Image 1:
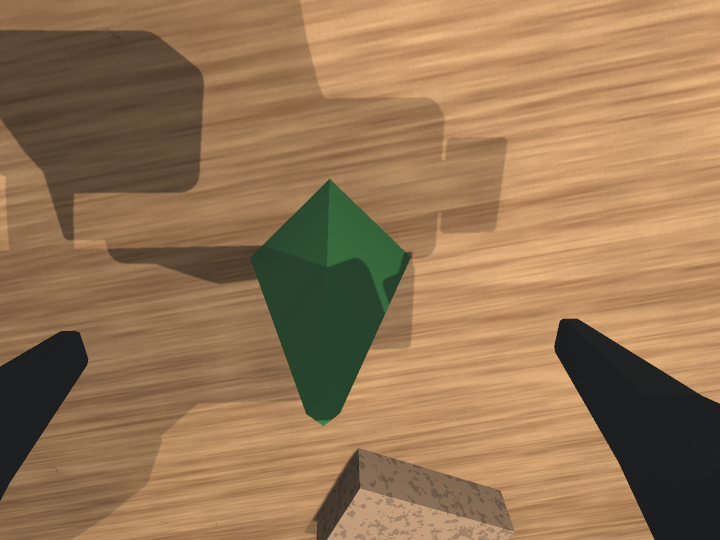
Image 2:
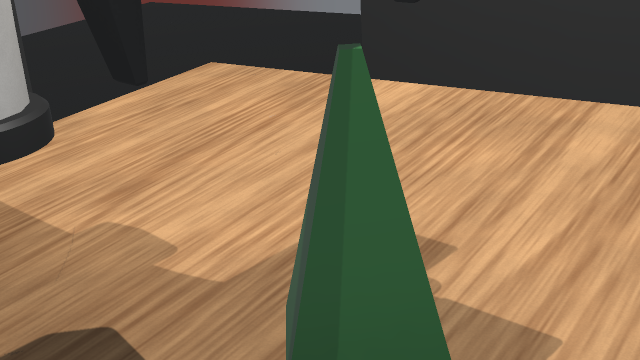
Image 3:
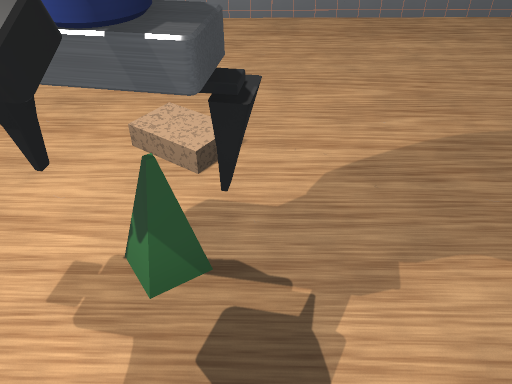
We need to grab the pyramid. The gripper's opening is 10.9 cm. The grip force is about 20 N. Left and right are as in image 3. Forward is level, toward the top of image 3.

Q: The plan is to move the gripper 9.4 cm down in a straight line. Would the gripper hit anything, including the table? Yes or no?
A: Yes
